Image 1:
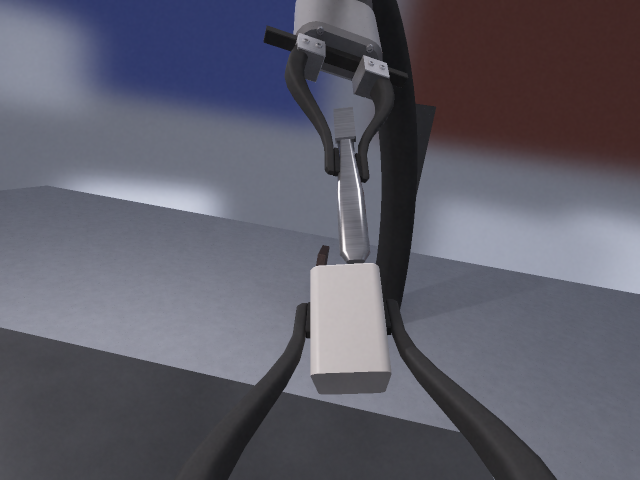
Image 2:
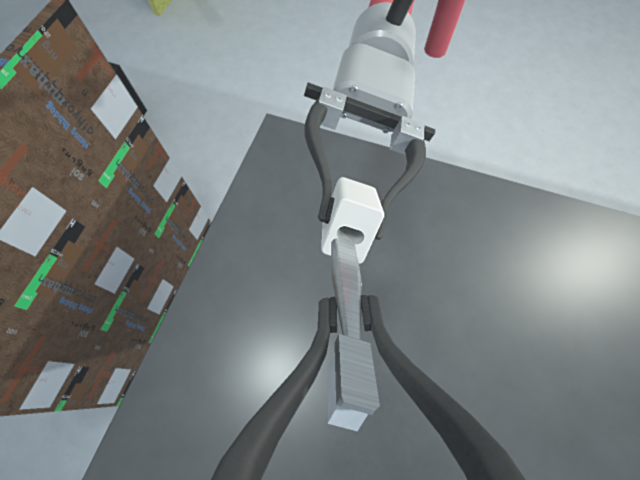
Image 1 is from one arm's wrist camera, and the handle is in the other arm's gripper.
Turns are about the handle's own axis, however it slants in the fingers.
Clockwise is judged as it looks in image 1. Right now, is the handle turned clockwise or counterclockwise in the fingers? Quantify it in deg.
Counterclockwise, 25°
